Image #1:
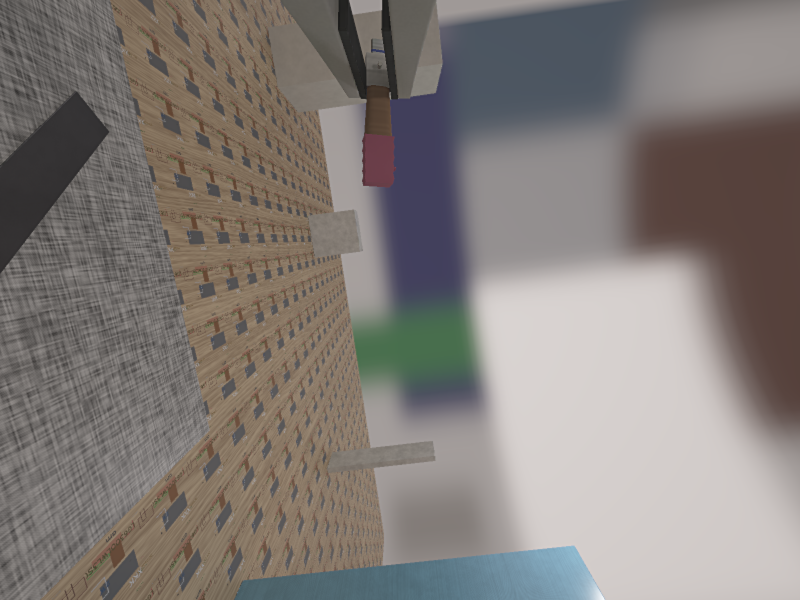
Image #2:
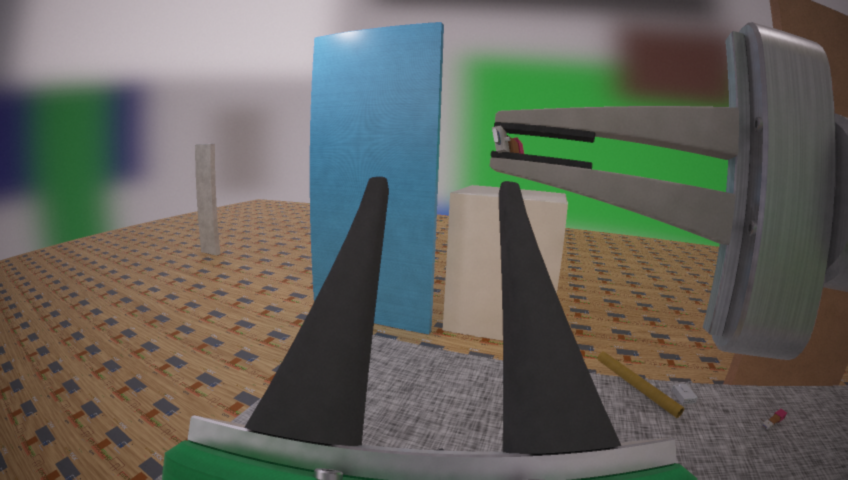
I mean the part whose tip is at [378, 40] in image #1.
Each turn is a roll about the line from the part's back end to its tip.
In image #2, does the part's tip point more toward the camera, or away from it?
Toward
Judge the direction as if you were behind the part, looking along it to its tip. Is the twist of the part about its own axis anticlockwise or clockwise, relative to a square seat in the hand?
Clockwise
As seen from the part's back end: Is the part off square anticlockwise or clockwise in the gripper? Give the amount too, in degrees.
16° clockwise
